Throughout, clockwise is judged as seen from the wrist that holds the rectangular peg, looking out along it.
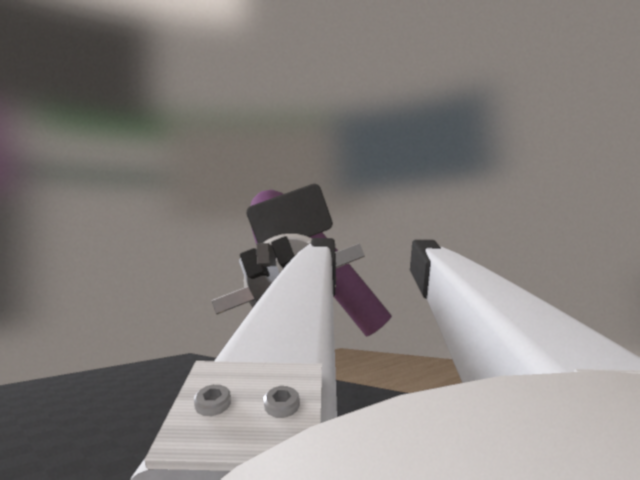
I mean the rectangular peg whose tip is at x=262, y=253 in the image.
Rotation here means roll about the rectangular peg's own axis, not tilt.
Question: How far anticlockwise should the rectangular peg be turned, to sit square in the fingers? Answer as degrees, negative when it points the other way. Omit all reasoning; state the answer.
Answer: -18
